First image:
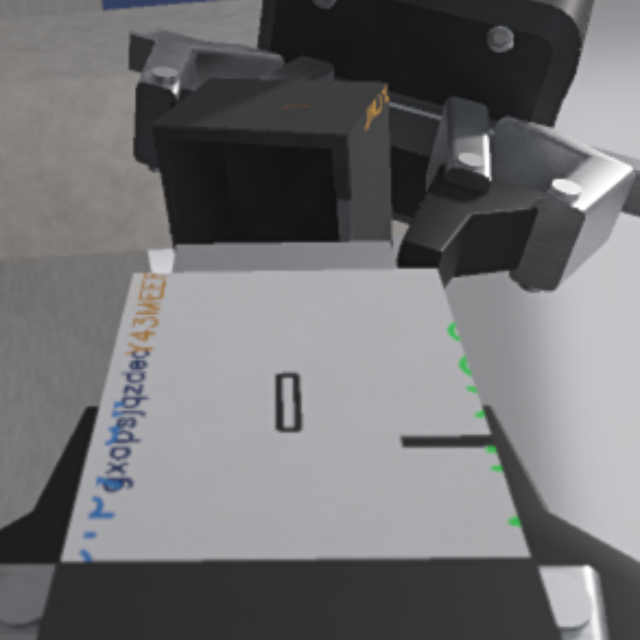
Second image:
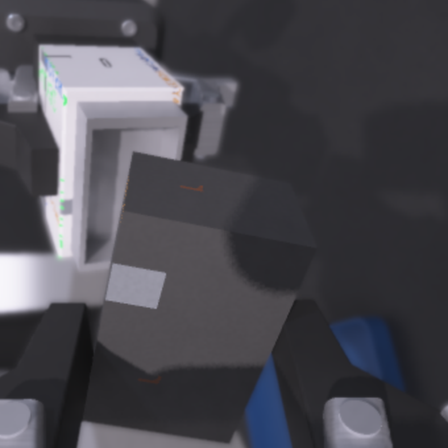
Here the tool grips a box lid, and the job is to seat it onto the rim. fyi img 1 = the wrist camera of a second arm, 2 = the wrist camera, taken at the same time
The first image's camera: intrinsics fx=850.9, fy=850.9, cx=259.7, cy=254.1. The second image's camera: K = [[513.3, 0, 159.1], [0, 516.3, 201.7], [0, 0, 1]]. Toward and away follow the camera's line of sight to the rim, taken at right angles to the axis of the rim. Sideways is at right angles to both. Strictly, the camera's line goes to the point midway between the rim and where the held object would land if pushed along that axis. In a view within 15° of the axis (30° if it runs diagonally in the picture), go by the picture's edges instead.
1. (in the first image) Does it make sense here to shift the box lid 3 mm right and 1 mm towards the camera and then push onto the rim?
Not yet. Tilt the box lid's tail end 21° left, pivoting on its leading end. Turn it 5° counterclockwise, as seen from its tail end. Then make that move, and slide it straight on.
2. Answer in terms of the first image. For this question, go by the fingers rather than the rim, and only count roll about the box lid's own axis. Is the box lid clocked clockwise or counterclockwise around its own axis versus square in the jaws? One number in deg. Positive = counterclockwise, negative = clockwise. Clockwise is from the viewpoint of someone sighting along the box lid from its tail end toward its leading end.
-14
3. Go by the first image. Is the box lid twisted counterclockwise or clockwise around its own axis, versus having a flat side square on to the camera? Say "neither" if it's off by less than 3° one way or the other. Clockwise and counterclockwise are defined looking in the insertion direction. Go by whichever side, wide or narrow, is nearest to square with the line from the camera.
clockwise
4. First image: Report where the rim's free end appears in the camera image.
(284, 390)
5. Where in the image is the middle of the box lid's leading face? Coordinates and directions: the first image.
(261, 278)
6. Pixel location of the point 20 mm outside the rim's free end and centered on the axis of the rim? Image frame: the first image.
(282, 291)
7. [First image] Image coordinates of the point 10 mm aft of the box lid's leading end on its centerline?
(287, 243)
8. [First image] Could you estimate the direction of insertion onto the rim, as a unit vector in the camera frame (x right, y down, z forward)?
[-0.01, 0.52, -0.86]
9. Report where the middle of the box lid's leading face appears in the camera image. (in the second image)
(182, 269)
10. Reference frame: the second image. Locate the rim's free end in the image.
(130, 198)
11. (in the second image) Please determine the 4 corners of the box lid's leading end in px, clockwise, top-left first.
(133, 150), (290, 182), (221, 361), (94, 340)
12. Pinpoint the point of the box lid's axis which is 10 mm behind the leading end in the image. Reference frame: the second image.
(183, 306)
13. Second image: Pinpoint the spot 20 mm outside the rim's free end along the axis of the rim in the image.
(161, 253)
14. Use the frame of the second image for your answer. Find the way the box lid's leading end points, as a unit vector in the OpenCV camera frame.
[0.02, -0.50, 0.86]
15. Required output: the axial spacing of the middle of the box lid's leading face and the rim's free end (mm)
24
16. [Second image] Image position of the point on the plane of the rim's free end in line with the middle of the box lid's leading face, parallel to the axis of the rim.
(141, 200)
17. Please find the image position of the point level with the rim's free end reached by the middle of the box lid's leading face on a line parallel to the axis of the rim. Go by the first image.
(260, 396)
